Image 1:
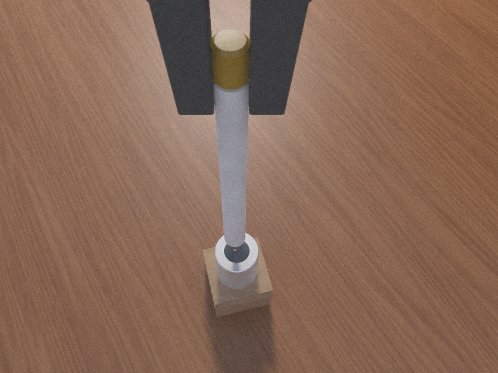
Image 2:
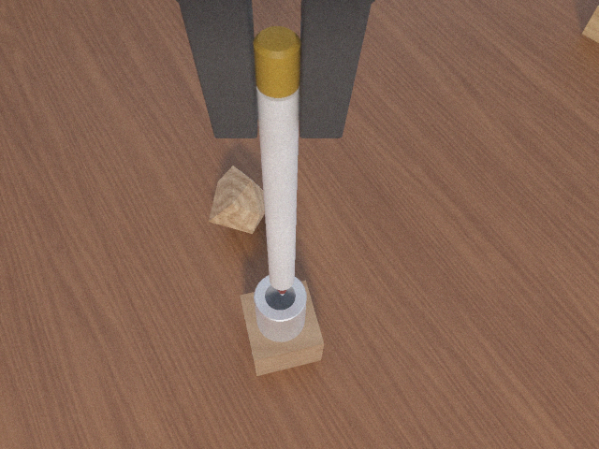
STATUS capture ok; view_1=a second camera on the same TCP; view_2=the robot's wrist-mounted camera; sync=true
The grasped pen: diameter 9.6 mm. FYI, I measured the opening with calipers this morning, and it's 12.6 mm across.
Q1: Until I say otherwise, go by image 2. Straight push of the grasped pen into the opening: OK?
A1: Yes. It's lined up and straight, so push it straight in.
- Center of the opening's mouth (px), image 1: x=236, y=250
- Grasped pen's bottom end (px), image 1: x=235, y=250
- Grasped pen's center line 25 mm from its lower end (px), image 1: x=234, y=227
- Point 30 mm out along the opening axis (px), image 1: x=236, y=223
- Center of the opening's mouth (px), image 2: x=280, y=295
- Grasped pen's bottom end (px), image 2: x=282, y=294
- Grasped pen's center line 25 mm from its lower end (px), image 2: x=281, y=266
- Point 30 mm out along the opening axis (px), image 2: x=279, y=262
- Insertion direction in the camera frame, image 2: [-0.02, 0.52, 0.85]
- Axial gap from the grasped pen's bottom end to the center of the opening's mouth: 1 mm
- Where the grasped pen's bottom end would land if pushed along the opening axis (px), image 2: x=282, y=295
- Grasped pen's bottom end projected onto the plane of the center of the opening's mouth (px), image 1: x=235, y=251

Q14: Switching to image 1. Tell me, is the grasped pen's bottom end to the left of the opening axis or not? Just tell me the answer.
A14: Yes

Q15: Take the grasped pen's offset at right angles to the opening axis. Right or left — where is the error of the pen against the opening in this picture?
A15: Left
